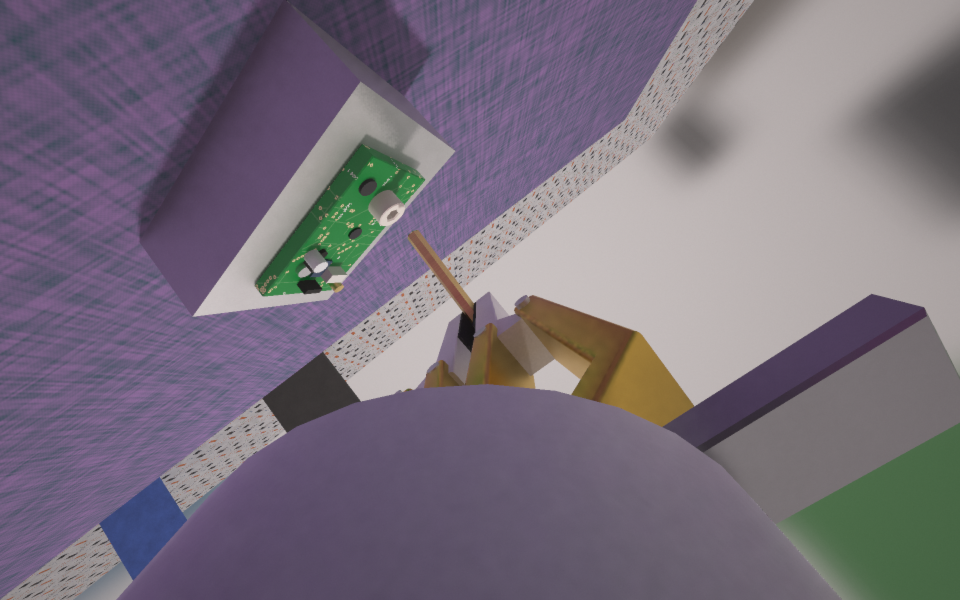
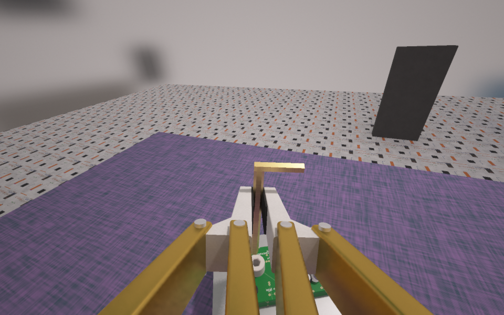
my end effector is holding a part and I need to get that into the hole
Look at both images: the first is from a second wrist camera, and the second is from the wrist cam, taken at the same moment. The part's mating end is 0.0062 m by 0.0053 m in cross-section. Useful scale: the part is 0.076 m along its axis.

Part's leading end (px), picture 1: (412, 233)
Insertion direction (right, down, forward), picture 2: [0.05, 0.85, 0.52]
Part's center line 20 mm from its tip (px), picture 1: (440, 270)
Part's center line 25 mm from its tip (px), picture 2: (255, 227)
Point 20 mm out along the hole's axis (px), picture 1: (421, 248)
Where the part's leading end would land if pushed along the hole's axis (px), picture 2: (254, 261)
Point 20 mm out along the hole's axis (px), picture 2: (255, 246)
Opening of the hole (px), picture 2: (256, 262)
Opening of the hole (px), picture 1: (393, 215)
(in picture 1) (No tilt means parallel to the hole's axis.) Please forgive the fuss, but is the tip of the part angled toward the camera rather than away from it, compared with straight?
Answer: Yes
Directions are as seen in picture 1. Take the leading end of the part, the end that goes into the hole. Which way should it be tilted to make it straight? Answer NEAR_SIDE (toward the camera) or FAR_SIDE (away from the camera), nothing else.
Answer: FAR_SIDE
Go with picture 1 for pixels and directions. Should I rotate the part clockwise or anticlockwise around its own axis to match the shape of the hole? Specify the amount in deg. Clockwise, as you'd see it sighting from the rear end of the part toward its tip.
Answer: Unclear from this view: probably between 13 degrees clockwise and 18 degrees anticlockwise. I'd look again from closer, or from another side.
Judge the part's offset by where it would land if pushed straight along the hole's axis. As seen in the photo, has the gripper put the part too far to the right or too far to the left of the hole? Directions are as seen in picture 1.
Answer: It has put it too far to the right.
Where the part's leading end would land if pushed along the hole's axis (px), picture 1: (395, 214)
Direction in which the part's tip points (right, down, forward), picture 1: [-0.60, -0.79, 0.06]
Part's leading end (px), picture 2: (254, 251)
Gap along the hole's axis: 11.7 mm
